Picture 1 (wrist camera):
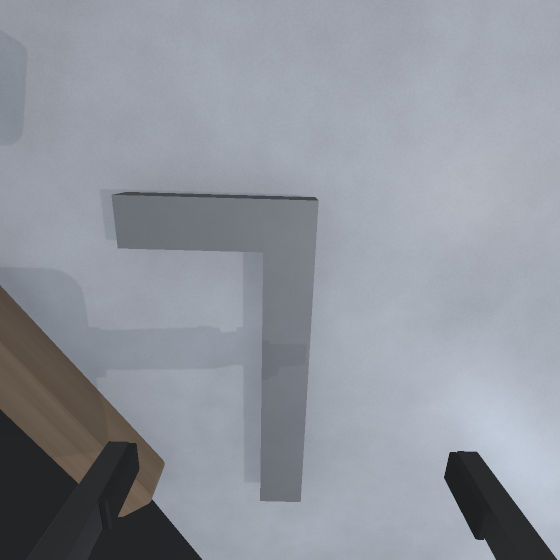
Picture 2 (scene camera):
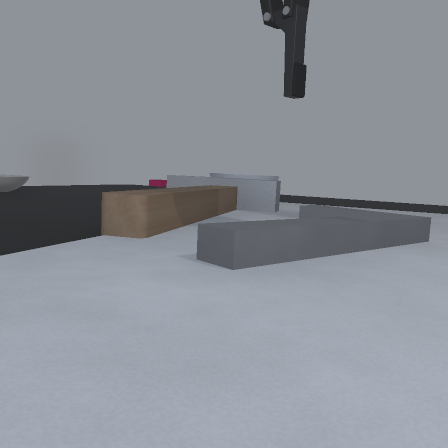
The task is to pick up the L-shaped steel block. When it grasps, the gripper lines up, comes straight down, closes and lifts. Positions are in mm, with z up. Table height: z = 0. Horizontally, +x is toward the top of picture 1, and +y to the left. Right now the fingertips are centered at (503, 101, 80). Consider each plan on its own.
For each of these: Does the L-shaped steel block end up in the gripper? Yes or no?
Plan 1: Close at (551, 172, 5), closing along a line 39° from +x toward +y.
No
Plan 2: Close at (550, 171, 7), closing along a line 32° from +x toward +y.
No
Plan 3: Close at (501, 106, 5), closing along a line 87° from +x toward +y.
Yes
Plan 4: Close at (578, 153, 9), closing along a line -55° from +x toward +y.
No
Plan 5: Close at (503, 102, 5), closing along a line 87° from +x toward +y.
Yes
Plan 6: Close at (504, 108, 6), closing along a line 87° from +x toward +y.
Yes
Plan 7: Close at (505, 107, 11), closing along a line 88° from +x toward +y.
Yes
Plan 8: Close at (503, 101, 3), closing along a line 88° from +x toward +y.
Yes
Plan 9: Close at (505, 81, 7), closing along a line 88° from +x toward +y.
Yes
